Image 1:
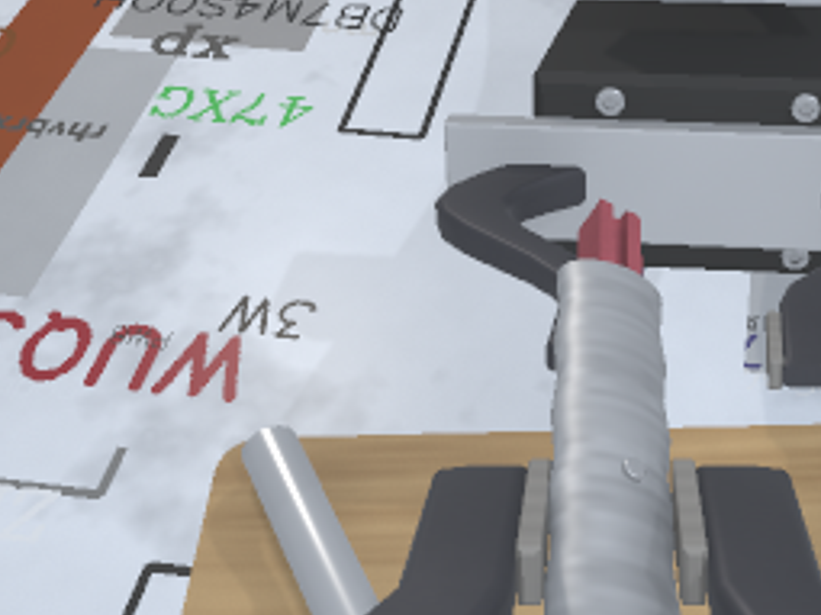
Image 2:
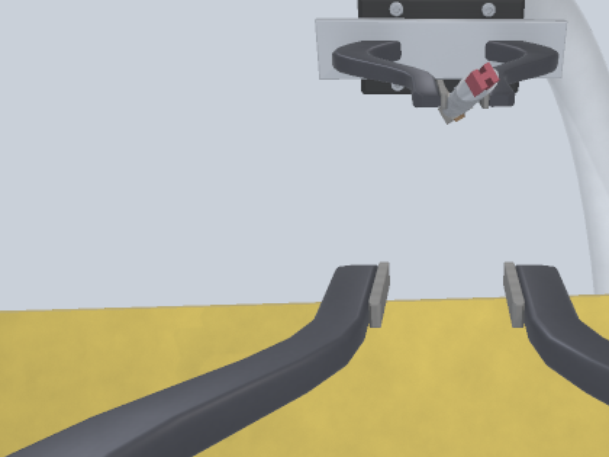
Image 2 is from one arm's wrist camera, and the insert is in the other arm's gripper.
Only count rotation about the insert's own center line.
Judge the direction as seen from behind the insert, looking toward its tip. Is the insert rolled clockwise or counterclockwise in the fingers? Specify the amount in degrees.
30° clockwise
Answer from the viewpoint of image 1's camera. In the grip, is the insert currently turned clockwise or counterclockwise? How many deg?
30° clockwise
